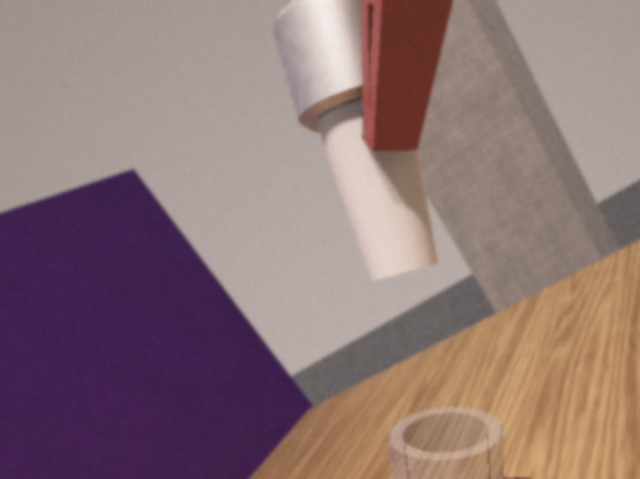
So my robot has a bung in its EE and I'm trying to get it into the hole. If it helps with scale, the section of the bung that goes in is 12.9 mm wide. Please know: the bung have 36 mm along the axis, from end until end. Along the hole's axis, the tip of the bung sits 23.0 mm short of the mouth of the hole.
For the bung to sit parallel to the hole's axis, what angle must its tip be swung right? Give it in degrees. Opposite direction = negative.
-10

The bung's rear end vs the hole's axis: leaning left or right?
Left

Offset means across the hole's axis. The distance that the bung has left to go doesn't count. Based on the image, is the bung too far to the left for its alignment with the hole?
Yes

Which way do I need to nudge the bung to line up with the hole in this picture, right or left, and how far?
Right, 4.2 mm

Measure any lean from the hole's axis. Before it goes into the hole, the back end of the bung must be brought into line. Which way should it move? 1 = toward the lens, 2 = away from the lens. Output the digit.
1

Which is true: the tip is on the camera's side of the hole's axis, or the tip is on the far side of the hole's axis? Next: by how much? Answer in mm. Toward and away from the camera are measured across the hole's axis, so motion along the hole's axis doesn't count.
Far side, 8.6 mm
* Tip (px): (404, 272)
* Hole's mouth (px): (445, 431)
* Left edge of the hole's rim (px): (402, 435)
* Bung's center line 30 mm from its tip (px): (347, 55)
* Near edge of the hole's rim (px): (448, 452)
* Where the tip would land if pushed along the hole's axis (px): (417, 410)
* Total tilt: 17 deg
